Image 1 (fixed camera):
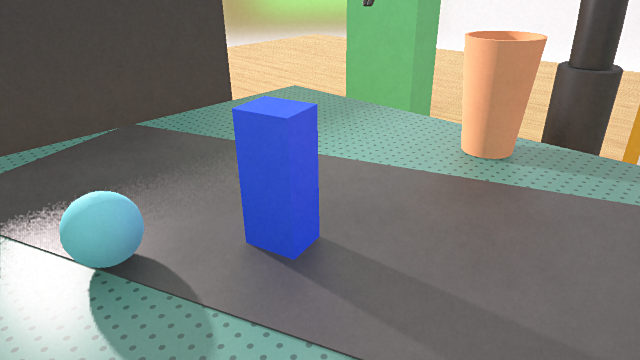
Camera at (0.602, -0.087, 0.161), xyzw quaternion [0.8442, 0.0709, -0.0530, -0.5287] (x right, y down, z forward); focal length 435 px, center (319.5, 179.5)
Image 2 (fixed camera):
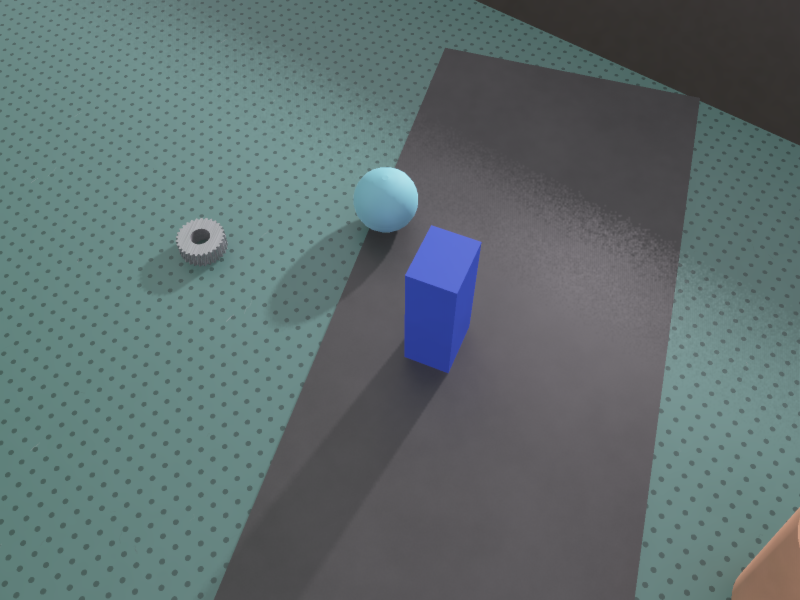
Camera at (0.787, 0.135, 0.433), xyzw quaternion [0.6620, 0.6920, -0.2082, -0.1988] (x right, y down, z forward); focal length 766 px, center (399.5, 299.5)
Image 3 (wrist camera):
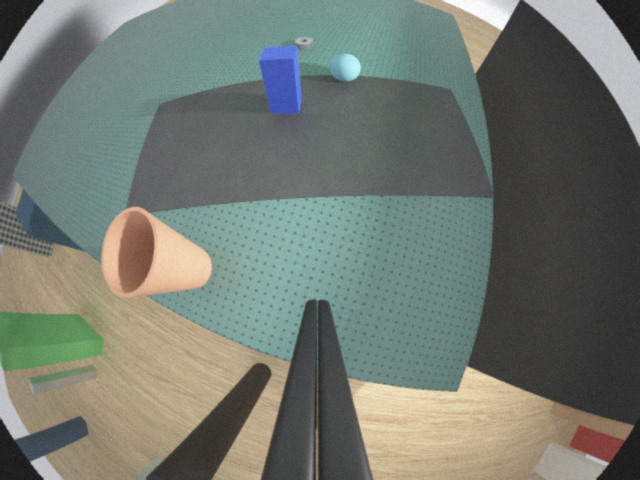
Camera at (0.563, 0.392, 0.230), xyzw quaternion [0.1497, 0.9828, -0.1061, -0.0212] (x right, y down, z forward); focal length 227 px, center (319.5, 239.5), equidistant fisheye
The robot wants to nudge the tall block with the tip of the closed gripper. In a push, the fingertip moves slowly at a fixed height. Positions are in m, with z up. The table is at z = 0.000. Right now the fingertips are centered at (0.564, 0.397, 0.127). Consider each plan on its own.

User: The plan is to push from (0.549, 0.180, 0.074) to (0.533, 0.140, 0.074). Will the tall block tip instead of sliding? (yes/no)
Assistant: yes

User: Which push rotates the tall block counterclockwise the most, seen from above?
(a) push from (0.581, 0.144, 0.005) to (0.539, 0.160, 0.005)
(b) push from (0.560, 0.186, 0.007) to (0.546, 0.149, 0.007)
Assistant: (a)

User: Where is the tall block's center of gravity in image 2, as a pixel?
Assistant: (440, 303)

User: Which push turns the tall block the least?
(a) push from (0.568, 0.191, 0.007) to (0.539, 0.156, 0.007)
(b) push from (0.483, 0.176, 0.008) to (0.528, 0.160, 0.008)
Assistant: (a)

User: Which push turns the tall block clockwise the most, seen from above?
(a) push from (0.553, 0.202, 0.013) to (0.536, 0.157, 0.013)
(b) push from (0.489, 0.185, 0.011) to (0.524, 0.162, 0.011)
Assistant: (b)

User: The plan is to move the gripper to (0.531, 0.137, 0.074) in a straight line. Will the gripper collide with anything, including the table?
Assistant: Yes

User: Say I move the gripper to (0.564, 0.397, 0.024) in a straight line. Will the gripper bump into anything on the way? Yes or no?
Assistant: No

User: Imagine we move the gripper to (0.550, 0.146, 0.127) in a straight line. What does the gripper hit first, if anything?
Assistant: Nothing

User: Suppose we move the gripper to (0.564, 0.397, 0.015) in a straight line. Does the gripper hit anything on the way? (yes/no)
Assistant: no
